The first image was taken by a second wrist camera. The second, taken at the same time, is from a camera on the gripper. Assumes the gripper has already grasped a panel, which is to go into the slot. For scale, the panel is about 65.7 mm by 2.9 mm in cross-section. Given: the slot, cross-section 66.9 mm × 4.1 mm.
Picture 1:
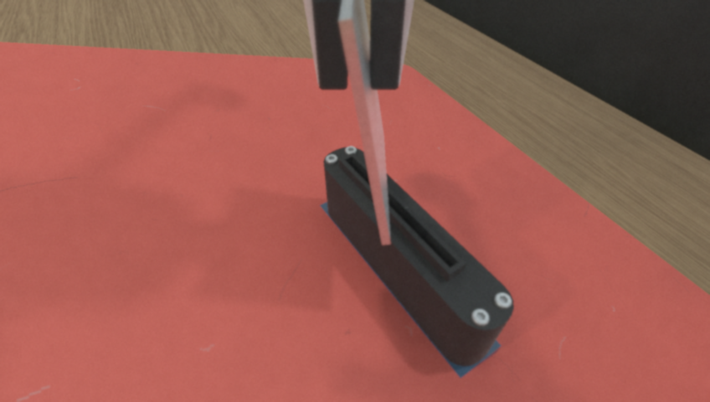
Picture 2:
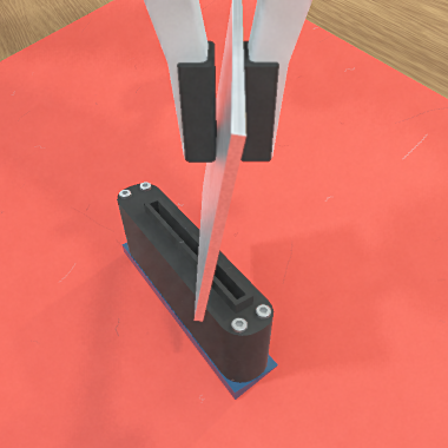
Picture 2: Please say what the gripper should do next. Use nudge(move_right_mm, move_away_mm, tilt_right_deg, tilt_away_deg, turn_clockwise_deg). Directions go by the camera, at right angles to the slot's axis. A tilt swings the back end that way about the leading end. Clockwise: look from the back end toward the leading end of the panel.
nudge(-3.9, 7.5, -9, 7, -34)
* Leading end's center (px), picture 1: (383, 182)
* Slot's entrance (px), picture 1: (394, 204)
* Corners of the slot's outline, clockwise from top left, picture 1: (344, 159), (352, 156), (458, 262), (449, 267)
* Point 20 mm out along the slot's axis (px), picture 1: (398, 167)
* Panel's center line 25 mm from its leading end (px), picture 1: (374, 128)
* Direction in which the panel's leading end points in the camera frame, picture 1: [0.17, 0.73, 0.66]
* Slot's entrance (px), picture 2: (192, 244)
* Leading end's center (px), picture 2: (202, 246)
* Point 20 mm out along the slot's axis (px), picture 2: (189, 203)
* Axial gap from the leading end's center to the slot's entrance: 5 mm
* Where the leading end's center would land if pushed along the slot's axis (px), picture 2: (203, 256)
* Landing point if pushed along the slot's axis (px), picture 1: (382, 191)
